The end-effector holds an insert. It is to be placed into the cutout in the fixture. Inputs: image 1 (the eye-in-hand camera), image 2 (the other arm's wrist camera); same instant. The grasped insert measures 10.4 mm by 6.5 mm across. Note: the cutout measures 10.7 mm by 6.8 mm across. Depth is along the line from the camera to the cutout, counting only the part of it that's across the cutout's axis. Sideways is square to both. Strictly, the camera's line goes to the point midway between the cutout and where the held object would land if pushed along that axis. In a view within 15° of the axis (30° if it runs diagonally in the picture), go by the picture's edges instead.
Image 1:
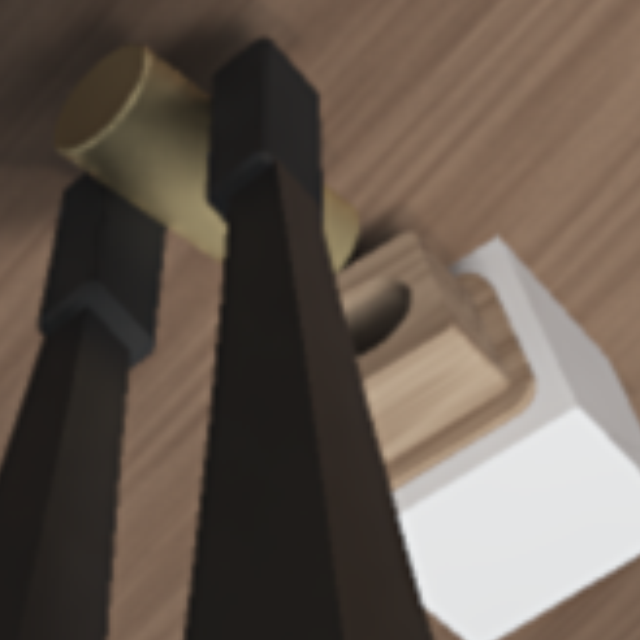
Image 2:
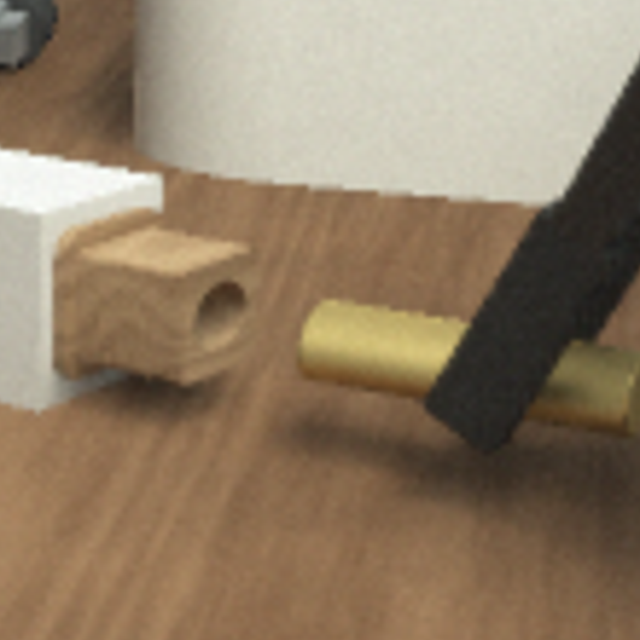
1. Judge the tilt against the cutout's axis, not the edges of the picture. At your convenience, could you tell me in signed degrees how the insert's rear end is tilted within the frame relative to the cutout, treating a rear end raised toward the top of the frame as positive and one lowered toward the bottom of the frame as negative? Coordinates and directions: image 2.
+2°
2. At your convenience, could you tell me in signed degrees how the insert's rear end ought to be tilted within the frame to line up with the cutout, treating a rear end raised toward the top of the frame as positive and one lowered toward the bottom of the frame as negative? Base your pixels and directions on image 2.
-2°
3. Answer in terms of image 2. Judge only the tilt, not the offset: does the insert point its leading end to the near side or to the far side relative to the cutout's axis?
near side
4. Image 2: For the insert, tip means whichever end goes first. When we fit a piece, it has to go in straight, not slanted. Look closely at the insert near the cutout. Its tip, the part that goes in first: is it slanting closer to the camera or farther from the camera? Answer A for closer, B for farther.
A
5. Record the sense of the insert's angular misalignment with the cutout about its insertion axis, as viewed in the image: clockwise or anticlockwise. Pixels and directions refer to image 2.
anticlockwise
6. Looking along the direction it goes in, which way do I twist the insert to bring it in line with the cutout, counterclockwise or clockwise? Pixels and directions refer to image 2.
Twist it 18° clockwise.
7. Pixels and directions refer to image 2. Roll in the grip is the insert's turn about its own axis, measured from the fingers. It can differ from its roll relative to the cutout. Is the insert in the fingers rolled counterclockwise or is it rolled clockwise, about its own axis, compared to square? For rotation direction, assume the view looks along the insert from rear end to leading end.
counterclockwise
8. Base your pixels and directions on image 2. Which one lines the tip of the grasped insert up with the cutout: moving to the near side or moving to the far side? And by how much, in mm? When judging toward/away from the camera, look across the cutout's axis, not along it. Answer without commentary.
1.4 mm to the far side
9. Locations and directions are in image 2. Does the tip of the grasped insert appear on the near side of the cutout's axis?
yes
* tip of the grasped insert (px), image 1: (316, 255)
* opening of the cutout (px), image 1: (360, 320)
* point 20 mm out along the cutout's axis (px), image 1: (250, 213)
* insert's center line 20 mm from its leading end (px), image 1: (179, 155)
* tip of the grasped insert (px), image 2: (314, 339)
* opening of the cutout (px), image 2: (220, 315)
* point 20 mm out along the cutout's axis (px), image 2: (411, 354)
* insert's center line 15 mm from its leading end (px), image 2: (470, 366)
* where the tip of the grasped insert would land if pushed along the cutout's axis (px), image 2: (213, 317)
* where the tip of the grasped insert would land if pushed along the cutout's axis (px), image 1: (374, 312)
